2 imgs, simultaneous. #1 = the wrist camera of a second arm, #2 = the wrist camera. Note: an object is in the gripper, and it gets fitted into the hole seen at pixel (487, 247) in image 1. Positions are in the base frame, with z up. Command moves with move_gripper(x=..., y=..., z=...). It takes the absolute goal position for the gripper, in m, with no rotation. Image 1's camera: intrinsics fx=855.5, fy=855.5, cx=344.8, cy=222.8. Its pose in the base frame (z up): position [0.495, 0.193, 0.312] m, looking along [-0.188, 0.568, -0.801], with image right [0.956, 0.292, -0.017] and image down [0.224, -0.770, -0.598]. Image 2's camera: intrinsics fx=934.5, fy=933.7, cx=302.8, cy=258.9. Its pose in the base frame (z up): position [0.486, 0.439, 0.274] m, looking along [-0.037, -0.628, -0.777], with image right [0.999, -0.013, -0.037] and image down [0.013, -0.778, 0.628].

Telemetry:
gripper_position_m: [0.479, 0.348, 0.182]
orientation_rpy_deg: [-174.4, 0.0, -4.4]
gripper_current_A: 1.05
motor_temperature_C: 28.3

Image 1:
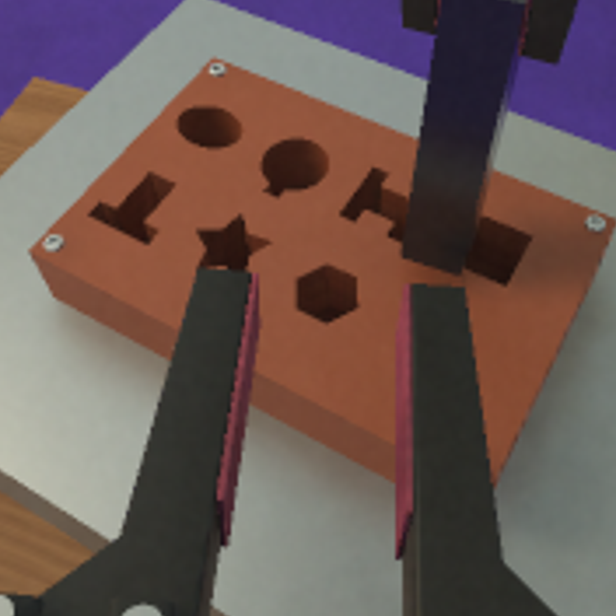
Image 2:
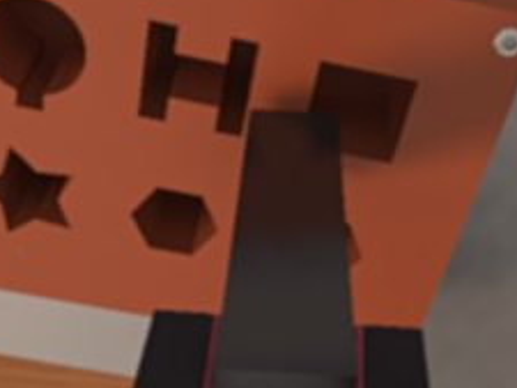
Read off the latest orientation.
[-174.4, 0.0, -4.4]
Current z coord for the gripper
0.182
